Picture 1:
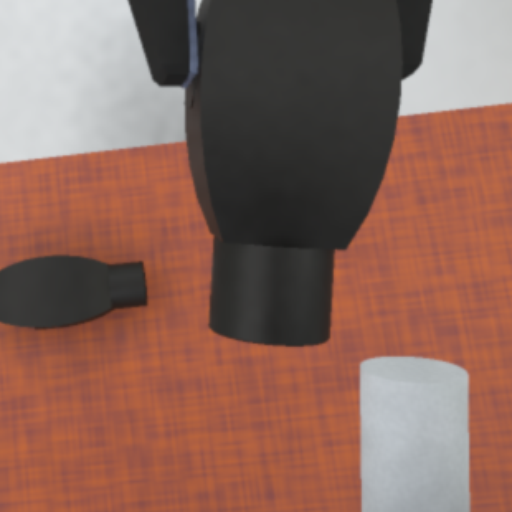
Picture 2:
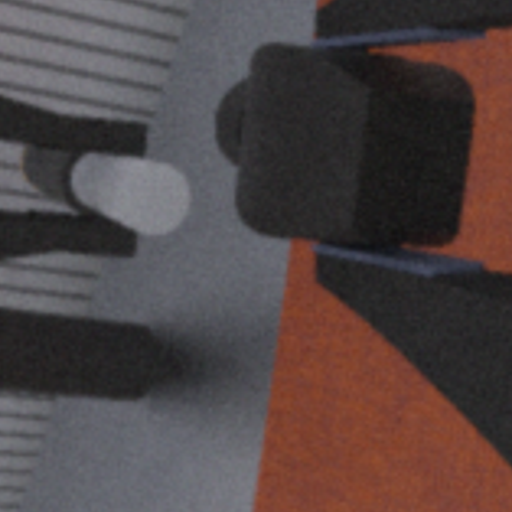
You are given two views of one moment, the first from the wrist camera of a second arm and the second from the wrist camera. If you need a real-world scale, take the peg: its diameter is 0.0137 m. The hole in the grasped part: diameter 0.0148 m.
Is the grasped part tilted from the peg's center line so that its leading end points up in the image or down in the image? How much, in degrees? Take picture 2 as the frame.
Up, 4 deg
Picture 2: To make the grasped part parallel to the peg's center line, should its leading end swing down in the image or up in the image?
Down
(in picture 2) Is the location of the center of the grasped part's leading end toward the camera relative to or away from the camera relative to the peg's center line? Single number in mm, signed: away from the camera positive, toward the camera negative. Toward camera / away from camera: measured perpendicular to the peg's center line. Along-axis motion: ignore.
18.3
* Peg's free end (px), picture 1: [412, 369]
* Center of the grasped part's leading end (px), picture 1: [268, 332]
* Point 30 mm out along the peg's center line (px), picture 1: [409, 147]
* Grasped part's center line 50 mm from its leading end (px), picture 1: [286, 20]
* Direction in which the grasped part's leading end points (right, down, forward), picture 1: [-0.06, 1.00, -0.01]
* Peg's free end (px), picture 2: [155, 199]
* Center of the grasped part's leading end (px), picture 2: [261, 124]
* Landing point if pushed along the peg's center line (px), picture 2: [260, 124]
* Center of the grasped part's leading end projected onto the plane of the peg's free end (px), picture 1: [268, 337]
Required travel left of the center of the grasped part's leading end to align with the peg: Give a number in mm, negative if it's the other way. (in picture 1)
-20.4
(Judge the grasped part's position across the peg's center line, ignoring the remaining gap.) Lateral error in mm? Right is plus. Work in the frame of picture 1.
-20.4 mm
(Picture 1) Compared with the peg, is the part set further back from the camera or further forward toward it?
Further back
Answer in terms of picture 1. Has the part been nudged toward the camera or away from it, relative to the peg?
Away from it
